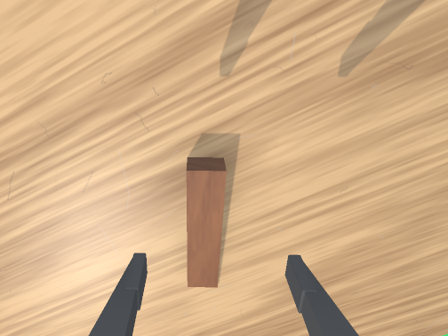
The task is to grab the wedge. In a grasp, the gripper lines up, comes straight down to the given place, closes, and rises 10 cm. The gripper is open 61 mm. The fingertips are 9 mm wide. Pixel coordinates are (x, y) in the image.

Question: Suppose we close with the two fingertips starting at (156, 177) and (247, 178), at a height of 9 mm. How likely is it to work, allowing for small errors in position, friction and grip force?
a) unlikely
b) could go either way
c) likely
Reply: c
